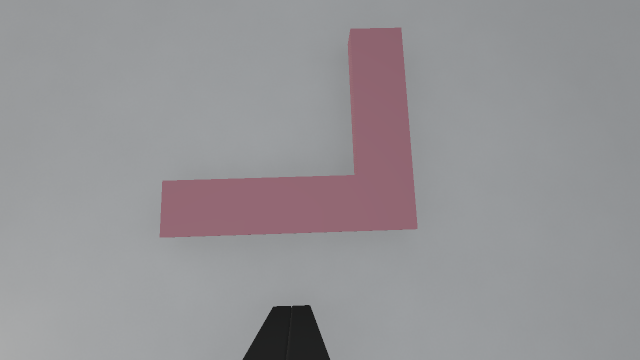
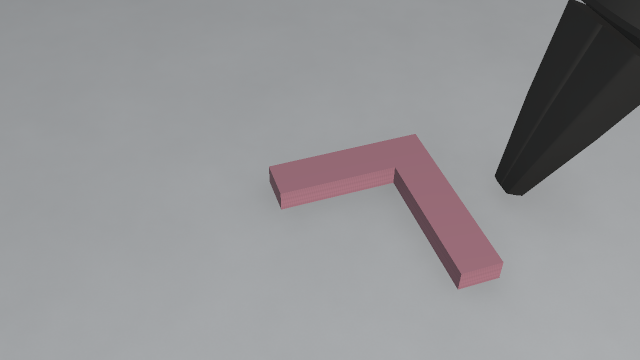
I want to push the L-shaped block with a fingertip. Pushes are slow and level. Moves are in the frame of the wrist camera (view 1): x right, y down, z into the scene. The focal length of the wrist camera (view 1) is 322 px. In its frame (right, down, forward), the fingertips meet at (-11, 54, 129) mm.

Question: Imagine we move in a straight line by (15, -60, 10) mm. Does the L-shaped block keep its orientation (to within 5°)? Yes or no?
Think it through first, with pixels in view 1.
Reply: The push goes from (292, 315) to (329, 166).
In view 1, it goes mostly up.
The center of mass is at (325, 164).
The push's line passes through the center of mass.
Pushing up, through the center of mass, slides it with almost no turn.
Answer: Yes
